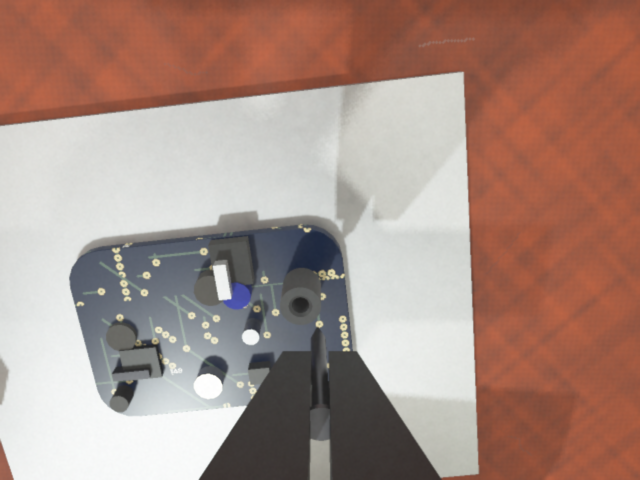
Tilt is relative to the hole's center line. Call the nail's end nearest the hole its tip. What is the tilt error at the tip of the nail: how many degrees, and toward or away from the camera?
5° toward the camera

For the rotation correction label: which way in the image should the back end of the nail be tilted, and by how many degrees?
Left, 2°

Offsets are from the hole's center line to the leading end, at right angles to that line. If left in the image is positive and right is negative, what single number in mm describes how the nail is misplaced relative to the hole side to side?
-4.0 mm

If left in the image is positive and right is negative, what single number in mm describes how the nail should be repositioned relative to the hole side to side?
+4.0 mm

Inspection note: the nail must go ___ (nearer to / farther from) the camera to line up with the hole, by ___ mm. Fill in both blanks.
Nearer to, 3.4 mm

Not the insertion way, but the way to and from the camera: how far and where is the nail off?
3.4 mm too far from the camera
